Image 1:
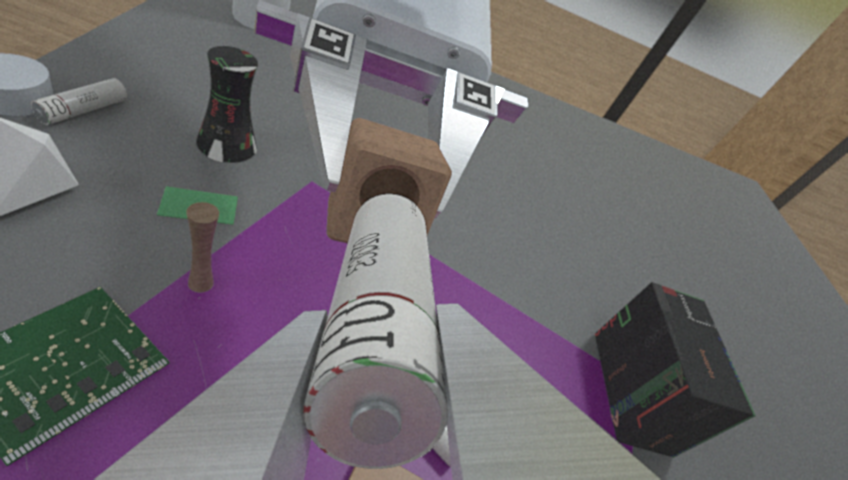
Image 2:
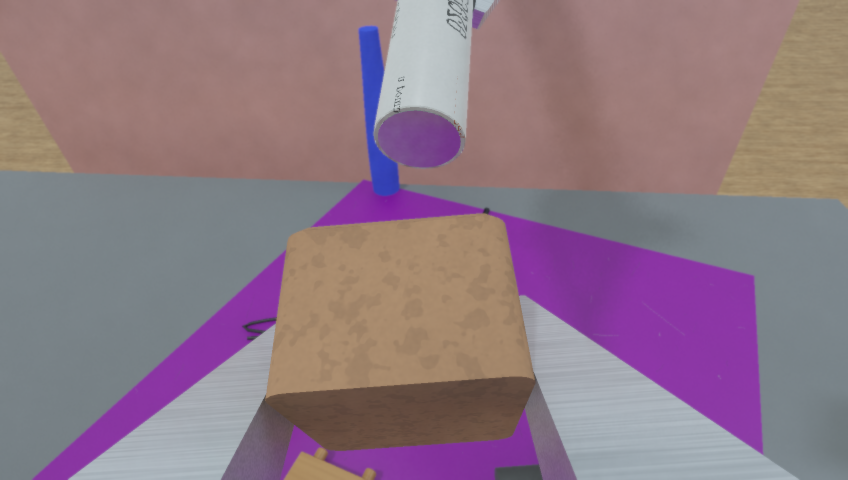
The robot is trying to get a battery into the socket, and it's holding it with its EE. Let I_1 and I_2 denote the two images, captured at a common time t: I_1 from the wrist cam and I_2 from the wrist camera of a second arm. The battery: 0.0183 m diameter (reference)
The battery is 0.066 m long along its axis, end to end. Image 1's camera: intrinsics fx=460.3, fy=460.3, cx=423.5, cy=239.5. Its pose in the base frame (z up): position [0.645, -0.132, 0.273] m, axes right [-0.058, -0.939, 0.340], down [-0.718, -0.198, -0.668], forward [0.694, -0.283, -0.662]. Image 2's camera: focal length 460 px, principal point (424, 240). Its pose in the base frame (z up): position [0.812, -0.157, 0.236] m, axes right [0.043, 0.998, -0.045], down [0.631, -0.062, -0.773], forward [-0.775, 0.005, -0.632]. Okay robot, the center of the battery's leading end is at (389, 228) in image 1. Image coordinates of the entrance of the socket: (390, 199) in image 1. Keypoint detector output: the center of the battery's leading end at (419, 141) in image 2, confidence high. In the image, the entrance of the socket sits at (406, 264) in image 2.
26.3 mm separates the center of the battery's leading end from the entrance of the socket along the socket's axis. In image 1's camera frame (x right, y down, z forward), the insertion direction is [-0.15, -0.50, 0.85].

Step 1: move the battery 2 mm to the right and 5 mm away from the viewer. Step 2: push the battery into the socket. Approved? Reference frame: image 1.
Not yet. Tilt the battery's tail end 5° to the right and 8° away from the viewer, pivoting on its tip. Then make that move, and push it straight in.
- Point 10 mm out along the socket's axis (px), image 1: (393, 214)
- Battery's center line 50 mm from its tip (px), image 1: (381, 347)
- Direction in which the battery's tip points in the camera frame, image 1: [-0.04, -0.39, 0.92]
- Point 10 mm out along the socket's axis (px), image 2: (404, 218)
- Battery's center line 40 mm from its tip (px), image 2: (434, 14)
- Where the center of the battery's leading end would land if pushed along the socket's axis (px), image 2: (426, 252)
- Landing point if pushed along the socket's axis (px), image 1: (382, 186)
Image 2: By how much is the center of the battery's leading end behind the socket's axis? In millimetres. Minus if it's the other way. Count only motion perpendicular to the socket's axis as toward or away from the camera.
-4
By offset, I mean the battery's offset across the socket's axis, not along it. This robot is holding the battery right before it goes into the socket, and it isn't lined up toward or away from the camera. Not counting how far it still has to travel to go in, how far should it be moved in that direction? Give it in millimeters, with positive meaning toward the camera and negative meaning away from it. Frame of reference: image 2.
-4 mm
